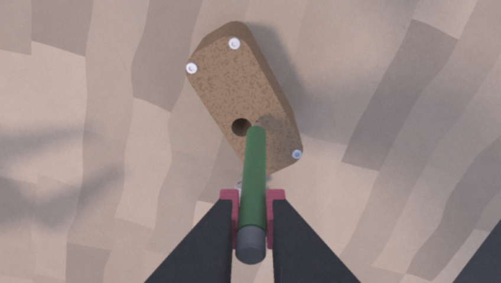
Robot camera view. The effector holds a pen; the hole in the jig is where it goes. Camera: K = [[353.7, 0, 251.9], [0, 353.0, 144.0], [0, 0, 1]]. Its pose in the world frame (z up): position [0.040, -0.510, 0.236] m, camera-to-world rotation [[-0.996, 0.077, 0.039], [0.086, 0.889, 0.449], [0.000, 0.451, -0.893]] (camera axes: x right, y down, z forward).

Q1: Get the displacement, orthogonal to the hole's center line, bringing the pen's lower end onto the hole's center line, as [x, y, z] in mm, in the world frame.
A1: [8.9, 4.6, 0.0]
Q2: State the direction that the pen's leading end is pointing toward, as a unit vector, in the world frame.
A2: [-0.04, -0.07, -1.00]
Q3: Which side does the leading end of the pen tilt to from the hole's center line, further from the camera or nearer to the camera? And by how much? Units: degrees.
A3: 4 deg nearer
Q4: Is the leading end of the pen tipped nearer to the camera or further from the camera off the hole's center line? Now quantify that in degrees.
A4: 4 deg nearer
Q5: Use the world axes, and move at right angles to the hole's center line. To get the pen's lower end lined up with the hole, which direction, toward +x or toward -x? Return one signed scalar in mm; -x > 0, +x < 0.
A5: -9
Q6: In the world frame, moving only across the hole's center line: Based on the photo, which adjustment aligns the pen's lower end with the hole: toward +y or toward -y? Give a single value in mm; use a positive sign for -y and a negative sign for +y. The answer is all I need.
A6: -5
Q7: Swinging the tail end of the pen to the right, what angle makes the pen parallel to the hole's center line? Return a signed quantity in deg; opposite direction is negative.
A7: +2
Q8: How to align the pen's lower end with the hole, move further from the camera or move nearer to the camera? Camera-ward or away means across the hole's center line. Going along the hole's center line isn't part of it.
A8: Further
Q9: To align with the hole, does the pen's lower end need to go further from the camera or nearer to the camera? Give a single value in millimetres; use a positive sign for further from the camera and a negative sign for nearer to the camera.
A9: +6
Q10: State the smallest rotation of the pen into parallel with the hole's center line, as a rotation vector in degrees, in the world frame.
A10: [4, -2, 0]
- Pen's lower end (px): (256, 121)
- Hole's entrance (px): (241, 127)
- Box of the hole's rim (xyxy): [231, 118, 251, 136]
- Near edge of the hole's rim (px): (241, 117)
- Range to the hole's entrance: 19.8 cm
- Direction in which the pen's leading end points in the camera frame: [0.03, -0.52, 0.86]
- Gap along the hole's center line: 4 mm
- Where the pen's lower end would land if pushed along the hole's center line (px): (256, 118)
